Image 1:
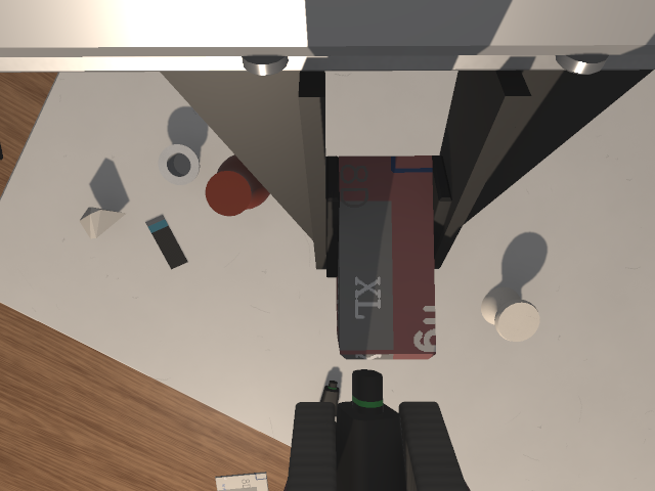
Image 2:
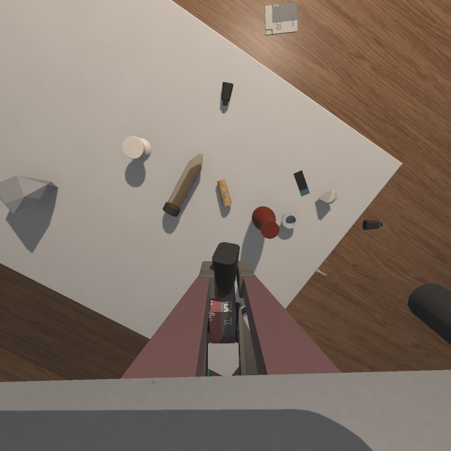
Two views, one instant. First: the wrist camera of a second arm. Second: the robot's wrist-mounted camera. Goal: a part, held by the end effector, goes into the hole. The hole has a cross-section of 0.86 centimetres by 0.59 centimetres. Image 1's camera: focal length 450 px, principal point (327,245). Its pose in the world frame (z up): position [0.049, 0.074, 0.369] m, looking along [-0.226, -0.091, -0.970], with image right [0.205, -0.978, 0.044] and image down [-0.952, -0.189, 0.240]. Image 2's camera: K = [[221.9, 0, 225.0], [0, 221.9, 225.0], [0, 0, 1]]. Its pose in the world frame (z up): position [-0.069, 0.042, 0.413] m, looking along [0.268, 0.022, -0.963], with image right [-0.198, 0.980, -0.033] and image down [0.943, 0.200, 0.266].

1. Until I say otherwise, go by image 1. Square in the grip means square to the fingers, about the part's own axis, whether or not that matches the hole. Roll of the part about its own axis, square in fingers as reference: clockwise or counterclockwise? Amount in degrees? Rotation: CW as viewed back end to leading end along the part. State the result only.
Clockwise, 17°
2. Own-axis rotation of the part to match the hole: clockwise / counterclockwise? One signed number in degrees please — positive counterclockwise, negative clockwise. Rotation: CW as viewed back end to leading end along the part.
17
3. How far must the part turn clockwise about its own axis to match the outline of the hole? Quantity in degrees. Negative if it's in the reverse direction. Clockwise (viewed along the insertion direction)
-17
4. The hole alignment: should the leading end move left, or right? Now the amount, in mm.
Right, 2 mm
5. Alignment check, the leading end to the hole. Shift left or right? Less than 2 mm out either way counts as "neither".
Right
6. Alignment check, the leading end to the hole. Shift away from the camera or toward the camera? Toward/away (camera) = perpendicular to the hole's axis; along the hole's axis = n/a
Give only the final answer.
Away
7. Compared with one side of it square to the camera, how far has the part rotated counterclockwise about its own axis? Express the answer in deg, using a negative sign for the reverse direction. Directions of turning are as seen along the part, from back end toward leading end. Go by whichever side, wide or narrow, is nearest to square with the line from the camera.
-21
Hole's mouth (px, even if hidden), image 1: (379,348)
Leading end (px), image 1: (367,373)
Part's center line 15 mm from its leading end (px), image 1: (367,451)
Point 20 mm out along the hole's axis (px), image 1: (380,449)
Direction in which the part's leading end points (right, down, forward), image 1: [0.00, -1.00, 0.08]
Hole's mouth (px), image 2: (222,292)
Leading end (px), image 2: (226,290)
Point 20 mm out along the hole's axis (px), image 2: (221,269)
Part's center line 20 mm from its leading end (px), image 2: (226,267)
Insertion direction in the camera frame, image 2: [0.01, 0.84, 0.55]
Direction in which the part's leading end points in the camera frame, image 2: [0.00, 0.83, 0.55]
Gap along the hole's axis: 4 mm
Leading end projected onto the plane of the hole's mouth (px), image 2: (226,295)
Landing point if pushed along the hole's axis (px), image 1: (366,349)
